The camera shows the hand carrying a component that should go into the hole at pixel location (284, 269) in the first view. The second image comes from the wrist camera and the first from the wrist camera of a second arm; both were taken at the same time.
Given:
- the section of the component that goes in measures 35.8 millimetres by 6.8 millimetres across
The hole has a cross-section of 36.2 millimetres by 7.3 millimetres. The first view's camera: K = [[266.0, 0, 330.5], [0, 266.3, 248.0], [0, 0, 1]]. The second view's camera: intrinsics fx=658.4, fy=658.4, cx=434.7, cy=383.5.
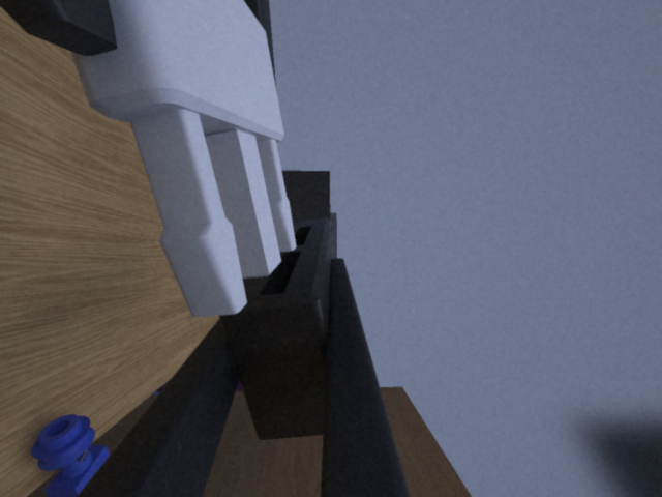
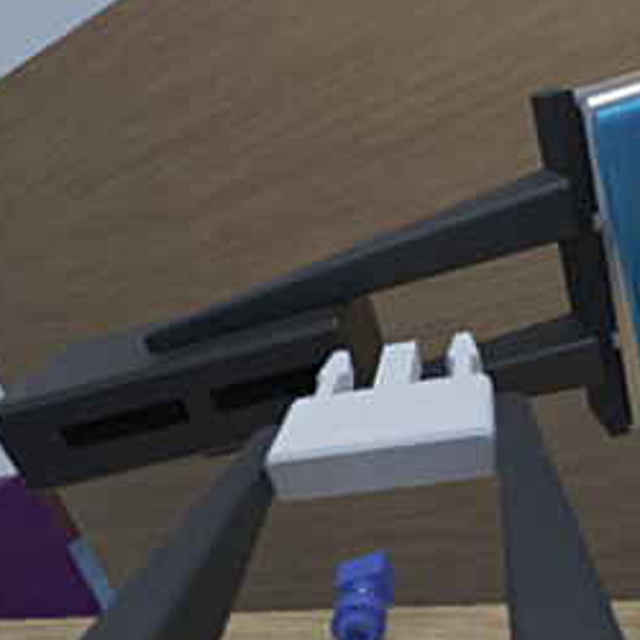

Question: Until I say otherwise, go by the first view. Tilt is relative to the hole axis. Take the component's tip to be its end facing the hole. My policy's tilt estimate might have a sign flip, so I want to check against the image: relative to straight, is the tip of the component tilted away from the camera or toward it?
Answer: The tip is tilted toward the camera.

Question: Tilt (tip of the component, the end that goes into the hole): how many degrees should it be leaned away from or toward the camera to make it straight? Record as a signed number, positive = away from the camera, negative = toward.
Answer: 2°

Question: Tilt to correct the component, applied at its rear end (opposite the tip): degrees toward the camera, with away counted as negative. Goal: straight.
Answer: 2°

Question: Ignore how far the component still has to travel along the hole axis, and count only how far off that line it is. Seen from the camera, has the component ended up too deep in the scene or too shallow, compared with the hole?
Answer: Too shallow

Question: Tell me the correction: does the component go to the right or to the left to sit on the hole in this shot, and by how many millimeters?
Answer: To the right, 5.9 millimeters
